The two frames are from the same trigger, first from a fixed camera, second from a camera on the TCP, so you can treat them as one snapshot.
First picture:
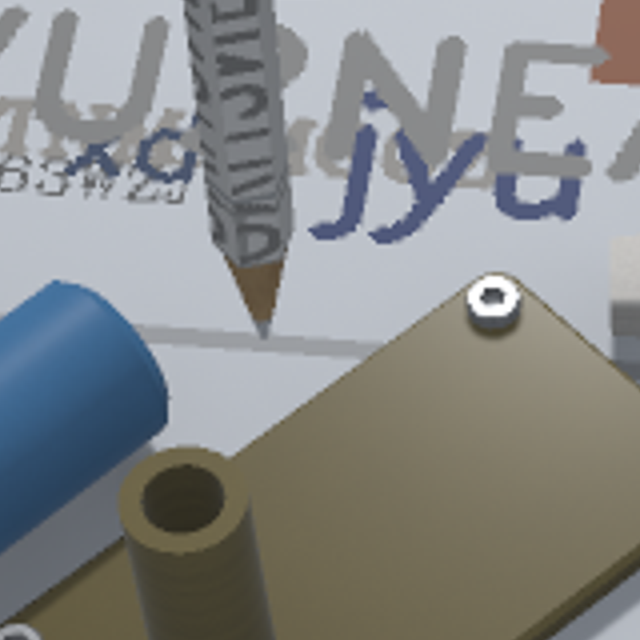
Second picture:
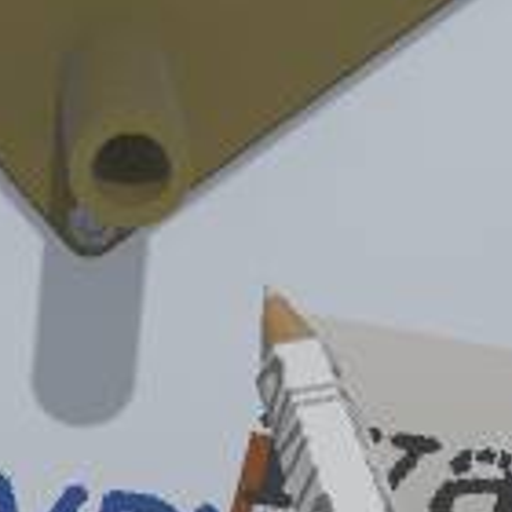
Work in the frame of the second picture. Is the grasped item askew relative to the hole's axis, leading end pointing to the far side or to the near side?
near side

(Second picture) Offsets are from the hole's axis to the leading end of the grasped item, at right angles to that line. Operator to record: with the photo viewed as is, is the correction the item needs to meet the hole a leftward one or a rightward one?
Leftward

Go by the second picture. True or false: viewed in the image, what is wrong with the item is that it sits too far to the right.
True

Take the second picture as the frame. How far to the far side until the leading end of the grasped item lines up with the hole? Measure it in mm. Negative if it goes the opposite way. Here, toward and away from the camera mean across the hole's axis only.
-4.6

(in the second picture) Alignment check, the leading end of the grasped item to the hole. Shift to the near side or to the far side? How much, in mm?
near side, 4.6 mm
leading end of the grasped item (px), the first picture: (264, 335)
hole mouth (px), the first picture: (183, 499)
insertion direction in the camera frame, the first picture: [0.01, 0.53, 0.85]
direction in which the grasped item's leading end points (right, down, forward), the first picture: [-0.03, 0.48, 0.88]
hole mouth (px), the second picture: (131, 170)
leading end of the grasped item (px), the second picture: (267, 285)
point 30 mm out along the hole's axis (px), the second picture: (149, 268)
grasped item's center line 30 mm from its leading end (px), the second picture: (321, 435)
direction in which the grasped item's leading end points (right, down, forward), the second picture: [-0.01, -0.57, 0.82]
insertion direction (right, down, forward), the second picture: [0.03, -0.52, 0.86]
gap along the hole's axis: 31.0 mm
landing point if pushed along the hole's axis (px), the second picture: (234, 182)
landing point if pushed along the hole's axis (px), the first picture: (292, 502)
